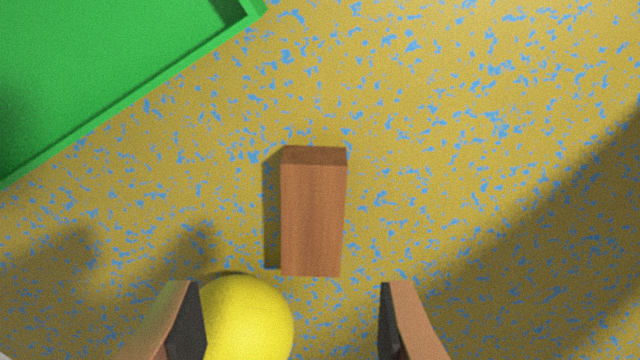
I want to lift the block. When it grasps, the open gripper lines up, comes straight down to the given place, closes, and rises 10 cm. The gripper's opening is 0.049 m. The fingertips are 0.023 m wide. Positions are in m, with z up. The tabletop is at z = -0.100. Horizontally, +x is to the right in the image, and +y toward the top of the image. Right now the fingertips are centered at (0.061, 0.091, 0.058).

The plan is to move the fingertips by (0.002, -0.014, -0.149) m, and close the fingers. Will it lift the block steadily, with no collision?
Yes.

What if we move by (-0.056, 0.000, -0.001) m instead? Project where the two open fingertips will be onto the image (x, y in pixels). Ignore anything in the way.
(7, 308) and (178, 308)

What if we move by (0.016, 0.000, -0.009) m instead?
(263, 292) and (428, 292)

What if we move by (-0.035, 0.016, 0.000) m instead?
(63, 268) and (247, 268)

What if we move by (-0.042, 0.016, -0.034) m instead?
(95, 201) and (243, 201)
